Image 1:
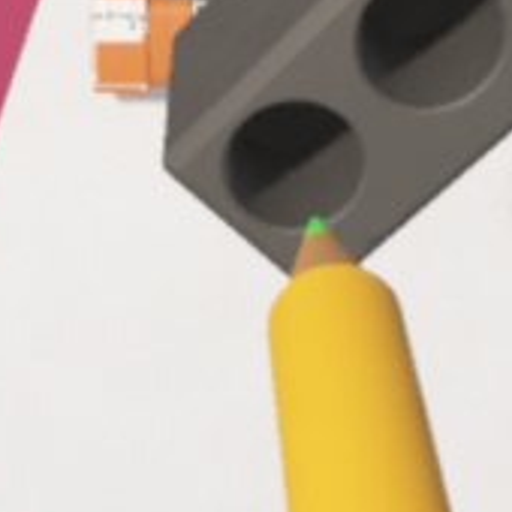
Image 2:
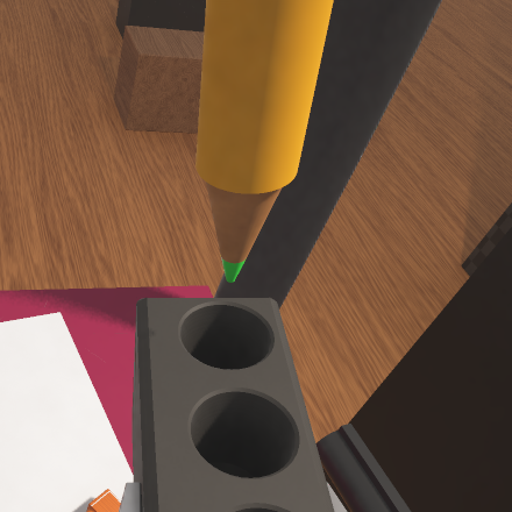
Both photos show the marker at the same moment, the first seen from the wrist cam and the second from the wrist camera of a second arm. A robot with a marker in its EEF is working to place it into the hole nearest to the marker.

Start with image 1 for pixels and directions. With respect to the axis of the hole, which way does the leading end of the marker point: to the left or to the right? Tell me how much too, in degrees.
2 deg left

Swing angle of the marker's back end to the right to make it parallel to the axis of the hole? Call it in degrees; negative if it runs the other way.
-2

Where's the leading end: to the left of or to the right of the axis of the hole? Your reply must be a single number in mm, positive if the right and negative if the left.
+2.5

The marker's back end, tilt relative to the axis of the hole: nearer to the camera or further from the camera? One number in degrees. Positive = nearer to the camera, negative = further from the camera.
-1
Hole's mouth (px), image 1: [294, 168]
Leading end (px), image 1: [316, 223]
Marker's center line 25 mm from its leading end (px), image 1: [334, 322]
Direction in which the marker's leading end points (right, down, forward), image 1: [0.00, -0.61, 0.79]
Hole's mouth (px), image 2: [225, 333]
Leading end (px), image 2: [230, 279]
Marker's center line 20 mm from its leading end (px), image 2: [242, 193]
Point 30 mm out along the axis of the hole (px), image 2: [248, 220]
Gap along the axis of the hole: 17.3 mm
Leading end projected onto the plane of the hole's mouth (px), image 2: [218, 339]
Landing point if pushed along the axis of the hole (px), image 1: [311, 167]
